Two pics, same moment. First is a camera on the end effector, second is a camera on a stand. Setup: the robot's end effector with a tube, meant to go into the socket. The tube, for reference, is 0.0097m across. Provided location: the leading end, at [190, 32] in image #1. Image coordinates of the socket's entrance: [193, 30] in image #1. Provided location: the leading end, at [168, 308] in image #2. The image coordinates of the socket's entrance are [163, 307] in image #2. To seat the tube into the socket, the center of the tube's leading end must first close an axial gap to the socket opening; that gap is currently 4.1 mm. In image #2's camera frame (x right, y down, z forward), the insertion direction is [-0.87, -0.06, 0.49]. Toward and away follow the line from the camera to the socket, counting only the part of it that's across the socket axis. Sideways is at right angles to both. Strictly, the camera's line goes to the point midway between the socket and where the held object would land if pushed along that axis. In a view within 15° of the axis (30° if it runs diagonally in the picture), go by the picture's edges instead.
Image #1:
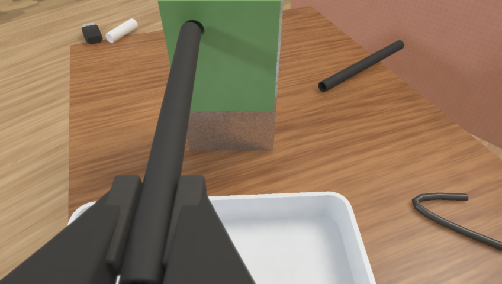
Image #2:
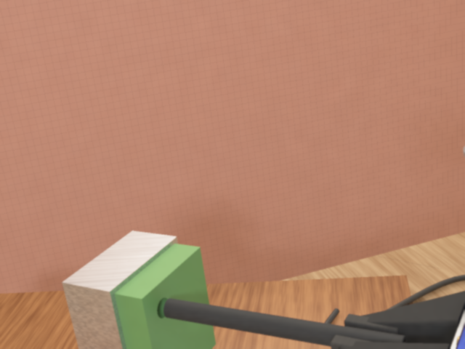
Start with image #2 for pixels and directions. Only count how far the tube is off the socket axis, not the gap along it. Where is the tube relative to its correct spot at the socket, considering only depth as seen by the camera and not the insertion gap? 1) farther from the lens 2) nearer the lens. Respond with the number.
2
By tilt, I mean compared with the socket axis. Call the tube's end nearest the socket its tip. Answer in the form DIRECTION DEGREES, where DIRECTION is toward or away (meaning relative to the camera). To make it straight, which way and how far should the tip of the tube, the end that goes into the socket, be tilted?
away 2
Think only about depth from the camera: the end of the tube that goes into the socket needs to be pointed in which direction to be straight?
Away from the camera
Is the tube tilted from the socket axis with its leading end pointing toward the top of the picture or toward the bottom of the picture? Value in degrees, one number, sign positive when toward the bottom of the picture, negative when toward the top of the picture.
1
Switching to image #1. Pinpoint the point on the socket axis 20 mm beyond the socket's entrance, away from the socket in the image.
[187, 52]
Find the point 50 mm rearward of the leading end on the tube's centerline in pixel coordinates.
[177, 98]
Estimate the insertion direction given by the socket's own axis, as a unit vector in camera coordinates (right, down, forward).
[0.00, -0.70, 0.71]
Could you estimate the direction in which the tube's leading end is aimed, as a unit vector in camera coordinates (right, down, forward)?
[-0.04, -0.70, 0.71]
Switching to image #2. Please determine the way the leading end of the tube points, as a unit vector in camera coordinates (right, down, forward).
[-0.89, -0.05, 0.46]
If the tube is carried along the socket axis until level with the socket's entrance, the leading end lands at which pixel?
[162, 306]
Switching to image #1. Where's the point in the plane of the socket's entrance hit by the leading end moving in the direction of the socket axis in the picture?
[191, 28]
